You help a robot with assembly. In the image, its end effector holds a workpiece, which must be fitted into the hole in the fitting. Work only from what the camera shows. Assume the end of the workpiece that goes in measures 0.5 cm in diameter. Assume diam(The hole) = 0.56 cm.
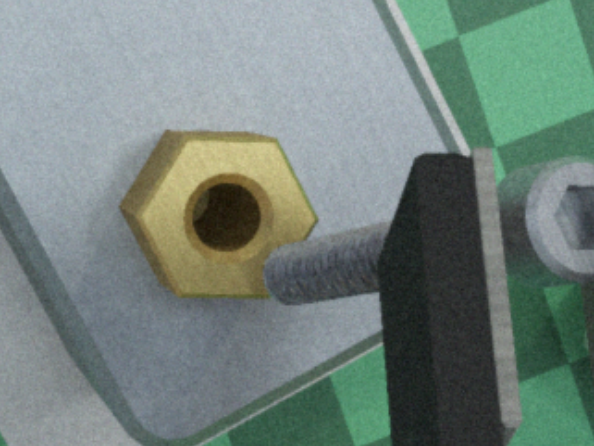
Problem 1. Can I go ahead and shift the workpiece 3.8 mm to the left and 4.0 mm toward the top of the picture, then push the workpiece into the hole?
No. Swing the workpiece's tail end 15° to the left and 12° toward the bottom of the picture, pivoting on its tip. Then make that move, and push it straight in.
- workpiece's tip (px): [288, 275]
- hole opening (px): [228, 218]
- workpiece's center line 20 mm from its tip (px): [426, 248]
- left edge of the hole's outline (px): [194, 218]
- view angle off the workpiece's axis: 29°
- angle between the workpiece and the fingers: 71°
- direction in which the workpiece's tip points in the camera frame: [-0.36, 0.08, 0.93]
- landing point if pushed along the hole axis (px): [274, 267]
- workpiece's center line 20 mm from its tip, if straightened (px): [356, 310]
